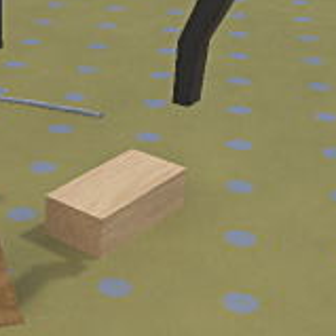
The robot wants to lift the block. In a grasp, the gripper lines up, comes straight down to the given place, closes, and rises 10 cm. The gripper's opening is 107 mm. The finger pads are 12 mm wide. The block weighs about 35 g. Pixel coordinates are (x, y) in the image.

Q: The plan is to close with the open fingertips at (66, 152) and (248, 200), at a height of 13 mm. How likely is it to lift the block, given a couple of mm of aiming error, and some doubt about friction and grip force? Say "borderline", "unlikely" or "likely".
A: likely
